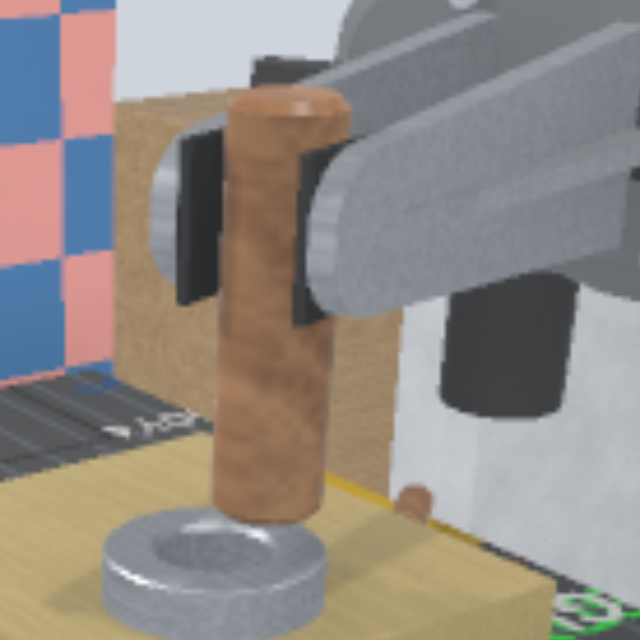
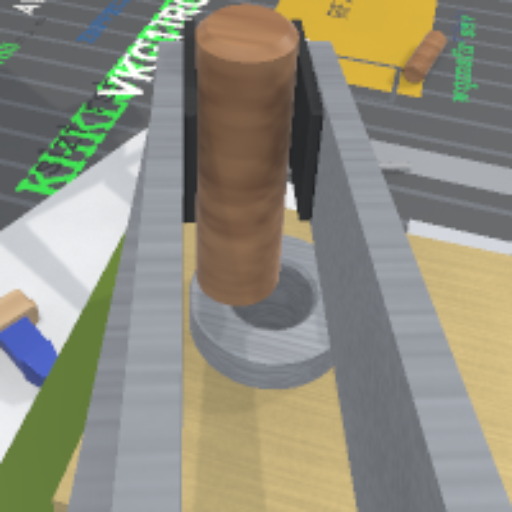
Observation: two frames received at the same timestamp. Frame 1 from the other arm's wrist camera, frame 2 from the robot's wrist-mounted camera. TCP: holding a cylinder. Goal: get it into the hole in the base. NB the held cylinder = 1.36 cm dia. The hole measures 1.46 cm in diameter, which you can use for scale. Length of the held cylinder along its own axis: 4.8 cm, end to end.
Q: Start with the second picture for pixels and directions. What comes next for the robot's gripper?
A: Move the cylinder 5.8 mm to the right and 2.6 mm away from the viewer. Then guide it straight in.
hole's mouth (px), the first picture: [214, 546]
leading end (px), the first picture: [266, 510]
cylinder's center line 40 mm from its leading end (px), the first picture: [285, 172]
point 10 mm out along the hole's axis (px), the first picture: [216, 470]
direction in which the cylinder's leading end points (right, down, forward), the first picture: [-0.01, 0.89, 0.46]
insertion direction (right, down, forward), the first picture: [0.00, 0.88, 0.47]
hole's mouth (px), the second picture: [271, 291]
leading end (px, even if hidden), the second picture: [237, 277]
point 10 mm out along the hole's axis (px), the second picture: [274, 249]
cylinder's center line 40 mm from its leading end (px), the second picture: [245, 77]
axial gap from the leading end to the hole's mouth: 5.6 mm
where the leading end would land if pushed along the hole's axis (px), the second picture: [236, 300]
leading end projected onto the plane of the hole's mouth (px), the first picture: [264, 553]
